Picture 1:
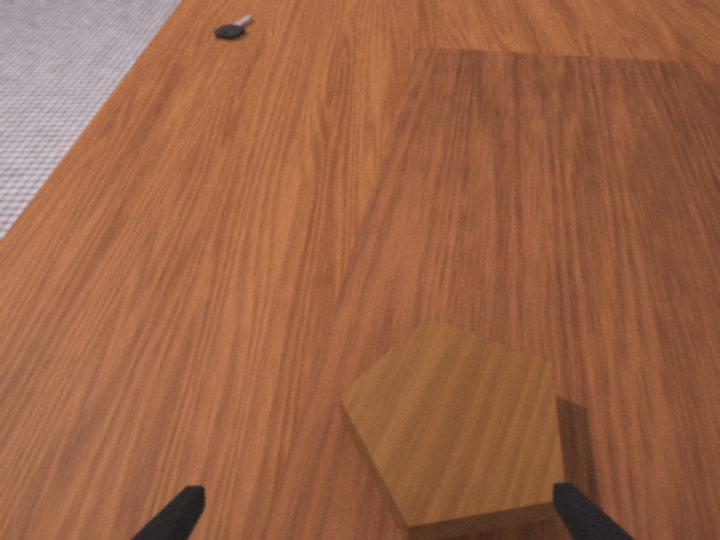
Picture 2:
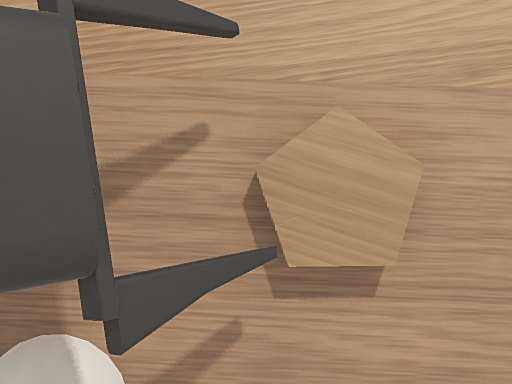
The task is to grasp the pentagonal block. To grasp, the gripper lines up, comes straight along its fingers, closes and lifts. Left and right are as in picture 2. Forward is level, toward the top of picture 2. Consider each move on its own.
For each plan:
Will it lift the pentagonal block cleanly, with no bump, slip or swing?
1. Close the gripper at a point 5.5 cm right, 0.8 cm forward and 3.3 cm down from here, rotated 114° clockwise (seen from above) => No.
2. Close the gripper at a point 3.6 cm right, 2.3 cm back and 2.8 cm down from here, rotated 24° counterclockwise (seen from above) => Yes.
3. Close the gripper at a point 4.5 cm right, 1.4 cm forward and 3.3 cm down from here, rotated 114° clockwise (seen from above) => No.
